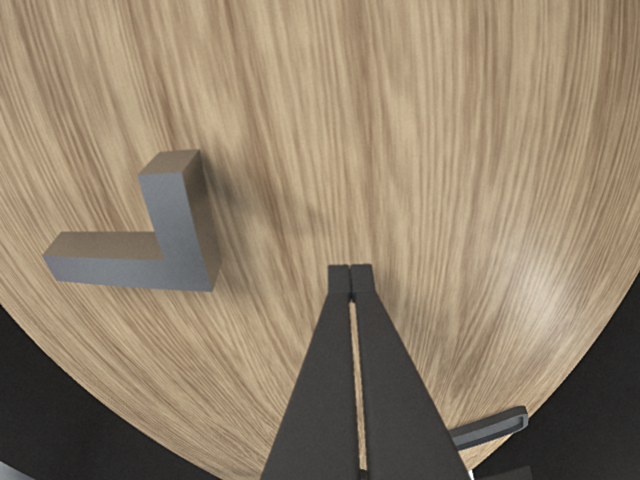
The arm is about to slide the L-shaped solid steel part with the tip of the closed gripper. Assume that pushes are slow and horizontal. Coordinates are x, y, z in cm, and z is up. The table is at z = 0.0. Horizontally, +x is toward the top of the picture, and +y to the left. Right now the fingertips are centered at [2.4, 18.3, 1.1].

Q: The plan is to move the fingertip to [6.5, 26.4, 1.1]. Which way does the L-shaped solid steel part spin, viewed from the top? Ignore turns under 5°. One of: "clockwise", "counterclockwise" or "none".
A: counterclockwise

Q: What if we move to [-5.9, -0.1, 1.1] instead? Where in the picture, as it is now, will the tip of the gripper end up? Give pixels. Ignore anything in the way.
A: [578, 342]

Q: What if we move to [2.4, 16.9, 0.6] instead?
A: [379, 262]
